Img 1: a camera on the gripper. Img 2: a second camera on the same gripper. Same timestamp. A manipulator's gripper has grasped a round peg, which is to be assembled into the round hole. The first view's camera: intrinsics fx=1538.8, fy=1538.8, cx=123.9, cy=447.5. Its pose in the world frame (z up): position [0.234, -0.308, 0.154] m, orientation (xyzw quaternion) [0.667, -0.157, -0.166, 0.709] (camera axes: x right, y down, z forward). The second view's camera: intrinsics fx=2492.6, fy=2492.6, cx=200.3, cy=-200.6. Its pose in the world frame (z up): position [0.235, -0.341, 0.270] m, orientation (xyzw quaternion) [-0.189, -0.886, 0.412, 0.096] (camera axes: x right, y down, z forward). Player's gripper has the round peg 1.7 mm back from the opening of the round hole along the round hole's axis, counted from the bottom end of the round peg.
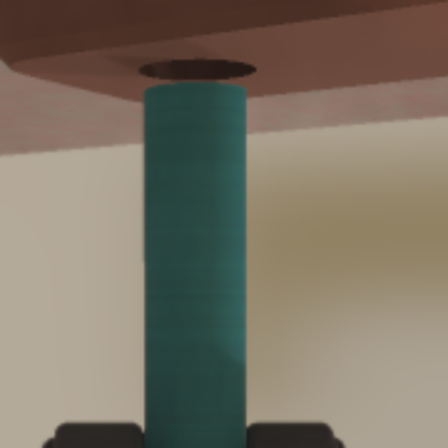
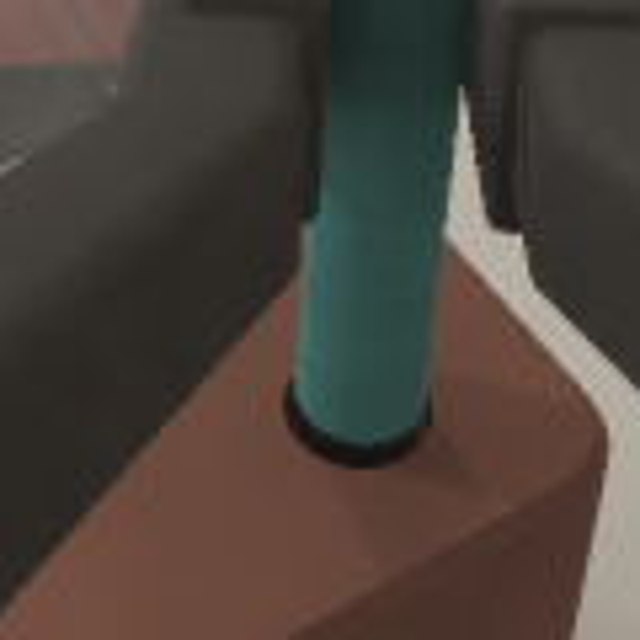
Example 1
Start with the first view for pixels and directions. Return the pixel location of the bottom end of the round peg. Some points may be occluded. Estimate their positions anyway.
(195,91)

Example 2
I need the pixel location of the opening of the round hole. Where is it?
(196,70)

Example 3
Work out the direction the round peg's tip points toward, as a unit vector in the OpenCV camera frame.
[0.00, -1.00, -0.06]

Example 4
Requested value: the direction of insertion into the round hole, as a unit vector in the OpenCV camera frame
[0.00, -1.00, -0.06]

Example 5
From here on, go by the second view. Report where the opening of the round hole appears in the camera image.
(357,406)

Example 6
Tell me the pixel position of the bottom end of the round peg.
(361,389)

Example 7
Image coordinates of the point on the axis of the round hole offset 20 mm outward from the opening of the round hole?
(375,212)

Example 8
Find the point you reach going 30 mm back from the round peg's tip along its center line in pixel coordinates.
(388,82)

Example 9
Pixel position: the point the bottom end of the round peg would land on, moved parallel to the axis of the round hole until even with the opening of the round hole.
(360,405)

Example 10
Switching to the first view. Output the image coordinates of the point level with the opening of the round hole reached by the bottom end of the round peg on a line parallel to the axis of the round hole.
(195,70)

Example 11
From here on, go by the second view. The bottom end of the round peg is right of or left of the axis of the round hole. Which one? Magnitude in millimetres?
Right, 0.2 mm

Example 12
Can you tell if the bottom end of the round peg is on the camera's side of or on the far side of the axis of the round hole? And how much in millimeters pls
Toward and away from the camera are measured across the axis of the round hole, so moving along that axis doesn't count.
Far side, 0.1 mm

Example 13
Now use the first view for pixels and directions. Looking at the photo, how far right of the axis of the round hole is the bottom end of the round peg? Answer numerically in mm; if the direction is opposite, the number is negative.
-0.2
